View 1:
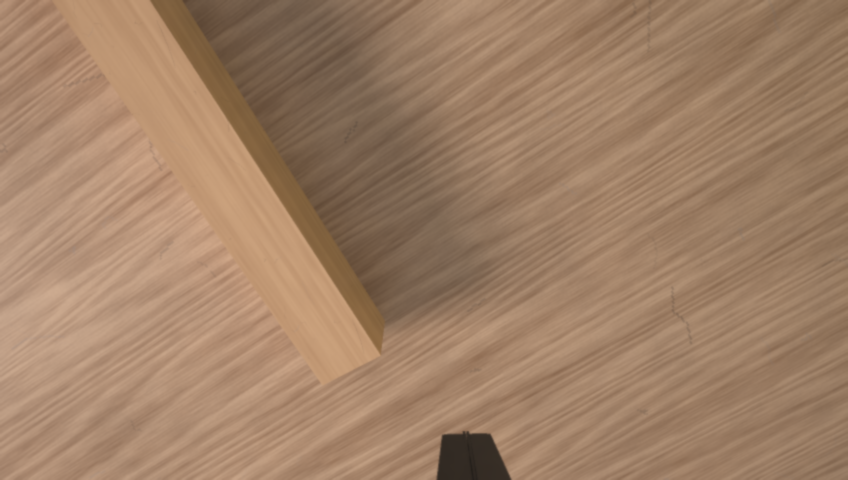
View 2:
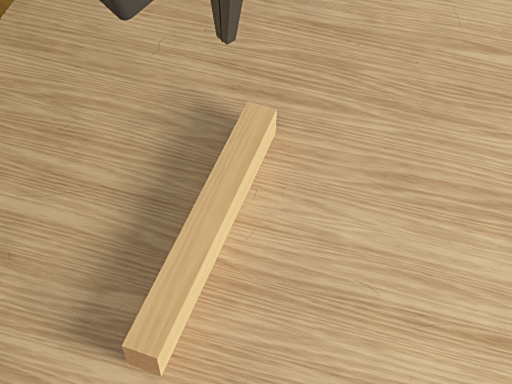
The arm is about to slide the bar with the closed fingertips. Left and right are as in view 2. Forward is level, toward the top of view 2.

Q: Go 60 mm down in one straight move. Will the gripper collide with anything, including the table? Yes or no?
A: No
